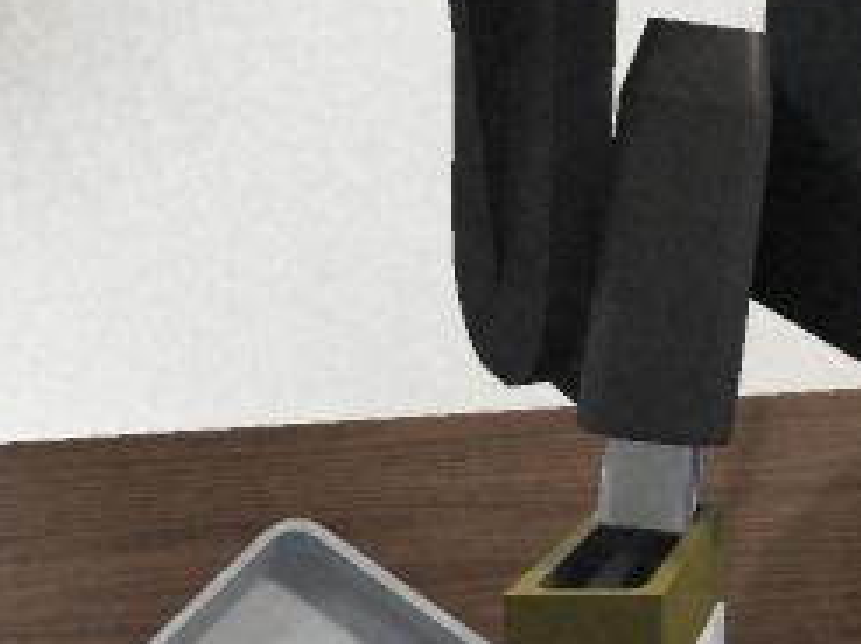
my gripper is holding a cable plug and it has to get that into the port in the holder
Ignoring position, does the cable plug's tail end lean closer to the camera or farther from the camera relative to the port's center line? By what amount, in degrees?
Farther, 0.3°

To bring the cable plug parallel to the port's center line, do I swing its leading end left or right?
Right

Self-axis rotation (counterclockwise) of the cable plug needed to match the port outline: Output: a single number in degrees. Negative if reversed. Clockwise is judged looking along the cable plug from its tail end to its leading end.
-5.1

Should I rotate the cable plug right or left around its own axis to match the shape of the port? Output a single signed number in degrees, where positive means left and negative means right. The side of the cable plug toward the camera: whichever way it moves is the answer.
5.1

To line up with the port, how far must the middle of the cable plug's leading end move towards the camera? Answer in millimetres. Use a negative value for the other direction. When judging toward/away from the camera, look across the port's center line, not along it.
8

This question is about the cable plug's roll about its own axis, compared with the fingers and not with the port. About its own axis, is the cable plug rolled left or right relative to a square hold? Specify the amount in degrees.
Left, 30.0°
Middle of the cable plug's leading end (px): (655, 496)
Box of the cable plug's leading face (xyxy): [594, 465, 703, 536]
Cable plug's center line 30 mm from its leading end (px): (702, 133)
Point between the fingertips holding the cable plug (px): (682, 348)
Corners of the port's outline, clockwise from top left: (531, 589), (620, 503), (706, 503), (643, 589)
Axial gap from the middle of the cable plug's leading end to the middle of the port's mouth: 2 mm
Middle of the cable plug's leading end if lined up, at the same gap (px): (630, 514)
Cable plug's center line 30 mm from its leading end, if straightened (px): (657, 129)
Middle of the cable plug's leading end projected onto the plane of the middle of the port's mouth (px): (655, 520)
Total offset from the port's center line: 9 mm
